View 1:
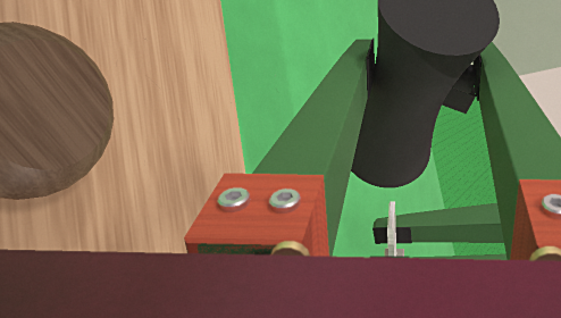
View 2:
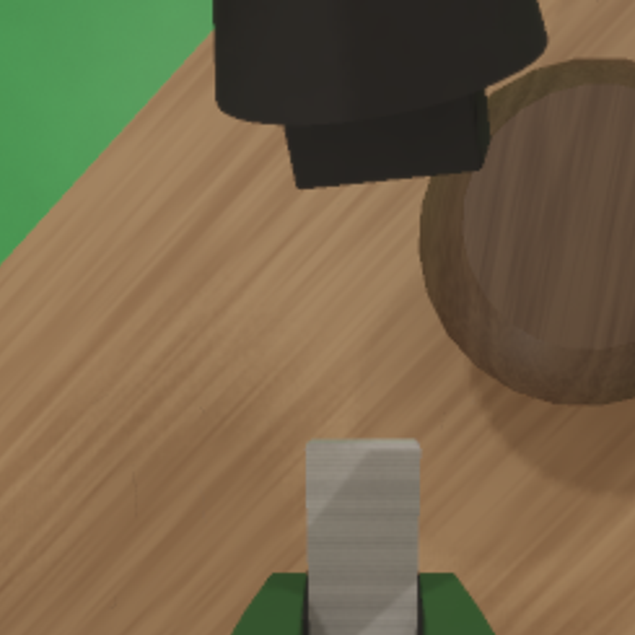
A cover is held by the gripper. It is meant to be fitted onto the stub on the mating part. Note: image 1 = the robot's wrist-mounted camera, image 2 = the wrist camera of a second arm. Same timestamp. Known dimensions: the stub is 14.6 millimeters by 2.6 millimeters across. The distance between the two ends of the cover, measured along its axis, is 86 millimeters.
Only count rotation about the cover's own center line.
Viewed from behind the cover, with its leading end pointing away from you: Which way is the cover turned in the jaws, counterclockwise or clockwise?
clockwise

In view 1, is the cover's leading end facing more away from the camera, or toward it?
away
